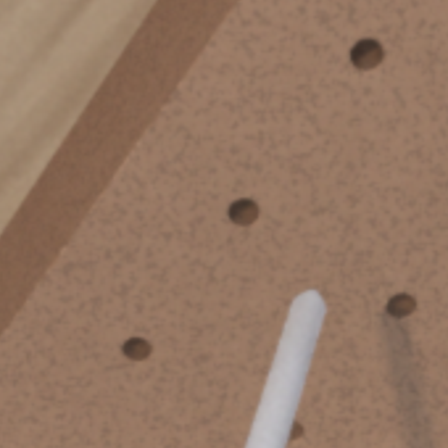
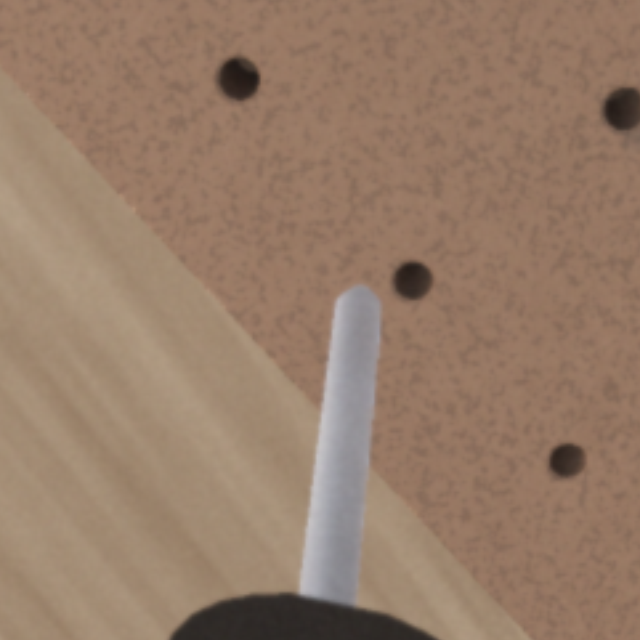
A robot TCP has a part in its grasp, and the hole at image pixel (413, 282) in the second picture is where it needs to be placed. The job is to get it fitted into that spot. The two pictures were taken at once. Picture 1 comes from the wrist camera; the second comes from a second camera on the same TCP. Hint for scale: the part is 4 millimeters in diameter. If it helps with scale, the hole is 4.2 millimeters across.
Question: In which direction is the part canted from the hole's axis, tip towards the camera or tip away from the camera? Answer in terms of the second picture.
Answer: Towards
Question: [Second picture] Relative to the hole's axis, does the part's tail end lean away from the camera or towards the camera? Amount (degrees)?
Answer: Away, 13.7°
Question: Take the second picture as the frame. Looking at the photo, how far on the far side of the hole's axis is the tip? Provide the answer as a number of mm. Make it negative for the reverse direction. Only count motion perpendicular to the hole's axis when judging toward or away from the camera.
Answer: -8.6
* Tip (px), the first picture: (312, 295)
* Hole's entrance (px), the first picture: (243, 214)
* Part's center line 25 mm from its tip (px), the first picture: (270, 432)
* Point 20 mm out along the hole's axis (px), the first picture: (246, 295)
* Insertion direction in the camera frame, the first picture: [0.00, -0.64, 0.77]
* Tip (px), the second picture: (360, 293)
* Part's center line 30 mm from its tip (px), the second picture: (336, 520)
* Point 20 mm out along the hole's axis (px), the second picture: (409, 349)
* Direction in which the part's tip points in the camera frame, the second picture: [0.08, -0.70, 0.71]
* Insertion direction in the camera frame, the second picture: [0.08, -0.51, 0.86]
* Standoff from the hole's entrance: 29.9 mm
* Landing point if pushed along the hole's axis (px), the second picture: (374, 198)
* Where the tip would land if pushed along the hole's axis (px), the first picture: (300, 172)
